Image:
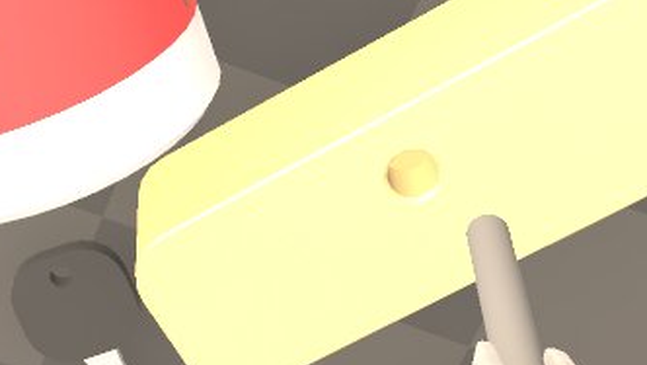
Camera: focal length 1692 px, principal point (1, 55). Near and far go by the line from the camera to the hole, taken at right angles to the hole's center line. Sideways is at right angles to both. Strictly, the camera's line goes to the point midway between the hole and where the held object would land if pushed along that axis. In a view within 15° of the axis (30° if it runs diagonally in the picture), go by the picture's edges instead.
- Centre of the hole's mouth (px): (413, 176)
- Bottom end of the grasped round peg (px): (487, 232)
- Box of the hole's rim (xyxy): [387, 152, 440, 199]
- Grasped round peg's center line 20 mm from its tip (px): (503, 300)
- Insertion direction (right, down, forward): [0.09, -0.36, 0.93]
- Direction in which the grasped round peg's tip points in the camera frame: [0.16, -0.35, 0.92]
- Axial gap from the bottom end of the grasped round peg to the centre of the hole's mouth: 16 mm
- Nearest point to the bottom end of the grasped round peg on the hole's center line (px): (429, 225)
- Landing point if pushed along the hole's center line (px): (468, 182)
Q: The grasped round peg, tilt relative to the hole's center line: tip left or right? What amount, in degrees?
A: 4° right
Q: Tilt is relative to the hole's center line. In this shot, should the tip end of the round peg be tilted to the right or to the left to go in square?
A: It should be tilted to the left.
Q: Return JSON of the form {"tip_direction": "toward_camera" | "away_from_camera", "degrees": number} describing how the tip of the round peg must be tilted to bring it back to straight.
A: {"tip_direction": "toward_camera", "degrees": 2}
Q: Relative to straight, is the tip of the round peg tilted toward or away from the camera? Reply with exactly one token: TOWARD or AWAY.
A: AWAY
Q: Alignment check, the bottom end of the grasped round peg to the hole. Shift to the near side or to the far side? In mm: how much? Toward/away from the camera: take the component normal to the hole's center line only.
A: 4 mm to the near side
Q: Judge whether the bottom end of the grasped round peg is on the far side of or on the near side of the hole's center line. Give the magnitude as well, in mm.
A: 4 mm to the far side
